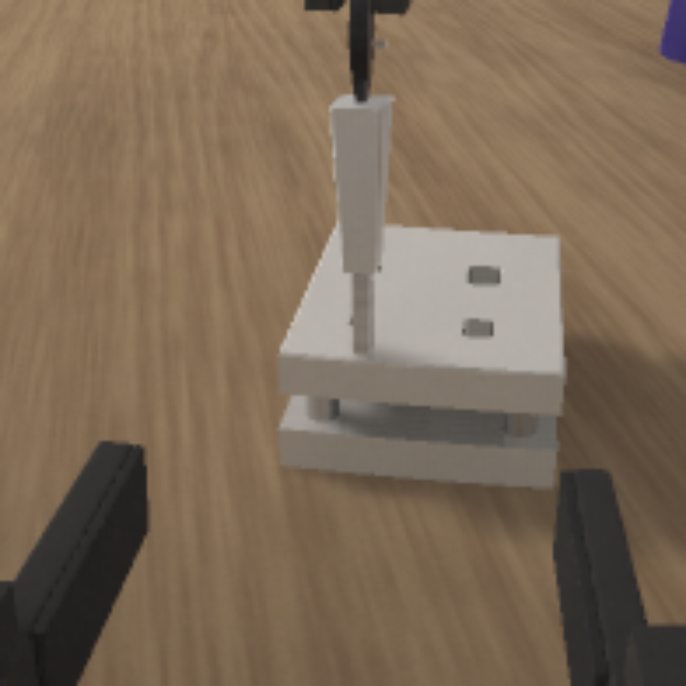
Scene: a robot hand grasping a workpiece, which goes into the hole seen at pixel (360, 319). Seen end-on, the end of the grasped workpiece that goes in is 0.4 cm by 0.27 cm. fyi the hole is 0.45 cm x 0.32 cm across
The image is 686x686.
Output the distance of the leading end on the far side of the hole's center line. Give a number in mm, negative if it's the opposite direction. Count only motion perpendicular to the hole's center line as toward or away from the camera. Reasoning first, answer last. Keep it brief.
Leading end at (363, 349), hole at (360, 319)
Gap along the axis ≈ 0.4 mm
Pushed straight in, it lands at (363, 352)
Its miss has a component of 32.6 px toward the camera
Scale that way ≈ 3.07 px/mm
Offset = 32.6 / 3.07 = 10.6 mm
Final answer: -10.6

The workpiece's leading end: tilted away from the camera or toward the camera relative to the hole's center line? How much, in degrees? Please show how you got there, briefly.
If it were straight, the workpiece would be seen about 63° from end-on
It's seen about 69° from end-on
Its back end leans 69 - 63 = 6° away from the camera, so its leading end points toward the camera
Final answer: Toward, 6°

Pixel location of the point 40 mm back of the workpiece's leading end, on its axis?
(362, 68)

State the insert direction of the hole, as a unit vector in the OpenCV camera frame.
[-0.04, 0.96, 0.27]

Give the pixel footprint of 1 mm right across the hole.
6.7

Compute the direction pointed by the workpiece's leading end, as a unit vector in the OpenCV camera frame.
[-0.01, 0.99, 0.16]

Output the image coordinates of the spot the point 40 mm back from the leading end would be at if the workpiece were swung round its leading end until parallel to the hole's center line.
(369, 75)

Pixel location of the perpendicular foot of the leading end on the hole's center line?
(360, 317)
